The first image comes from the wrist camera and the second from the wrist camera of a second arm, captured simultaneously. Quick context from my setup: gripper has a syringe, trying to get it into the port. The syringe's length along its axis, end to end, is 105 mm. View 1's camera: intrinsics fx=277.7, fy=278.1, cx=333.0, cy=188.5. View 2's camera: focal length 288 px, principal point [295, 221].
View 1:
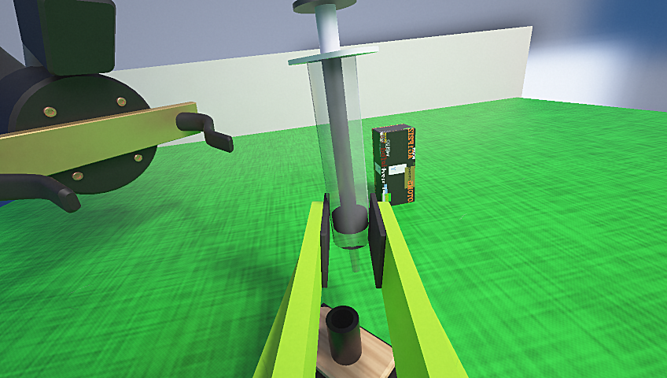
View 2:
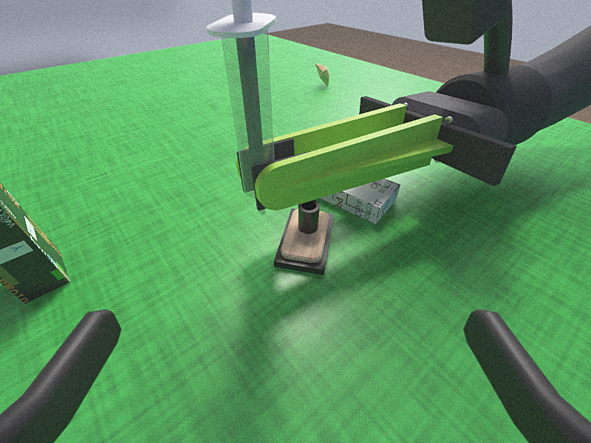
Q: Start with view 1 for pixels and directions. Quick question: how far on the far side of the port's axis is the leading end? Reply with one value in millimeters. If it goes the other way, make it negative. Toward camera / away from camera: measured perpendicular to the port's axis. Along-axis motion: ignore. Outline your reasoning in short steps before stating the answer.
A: View 1: leading end at [356, 269], port at [342, 318]
View 2: leading end at [262, 213], port at [309, 205]
Let g be the gap along the axis, d the offset away from view 1's camera, and s the offset to the right in view 1
s ≈ 7.9 mm
In view 1 it looks 19.4 mm out along the axis: 0.66 g + 0.75 d - 0.04 s = 19.4
In view 2 it looks -5.3 mm out along the axis: 0.77 g - 0.37 d + 0.53 s = -5.3
Solving: g = 0.2 mm, d = 26.1 mm
Final answer: 26.1

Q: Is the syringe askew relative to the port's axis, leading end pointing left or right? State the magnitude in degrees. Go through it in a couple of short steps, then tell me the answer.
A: Leading end at [356, 269]
50 mm back along its center line: [344, 167]
If it were straight, that would be at [346, 167]
The difference has a component of 2.7 px left
At about 2.56 px/mm, that's 2.7 / 2.56 = 1.1 mm
Its top leans asin(1.1 / 50) = 1° that way, so its leading end points right
Final answer: 1 deg right

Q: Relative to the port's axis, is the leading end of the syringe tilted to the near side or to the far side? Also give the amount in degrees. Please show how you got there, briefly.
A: If it were straight, the syringe would be seen about 50° from end-on
It's seen about 50° from end-on
Its top leans 50 - 50 = 0°
Final answer: 0 deg
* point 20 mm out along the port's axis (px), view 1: [336, 276]
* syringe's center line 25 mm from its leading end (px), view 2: [258, 176]
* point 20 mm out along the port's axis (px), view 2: [310, 176]
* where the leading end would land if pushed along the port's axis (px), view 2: [262, 213]
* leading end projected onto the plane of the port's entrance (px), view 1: [356, 270]

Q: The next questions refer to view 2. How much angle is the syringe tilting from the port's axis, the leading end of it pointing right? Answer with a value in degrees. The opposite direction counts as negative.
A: -1
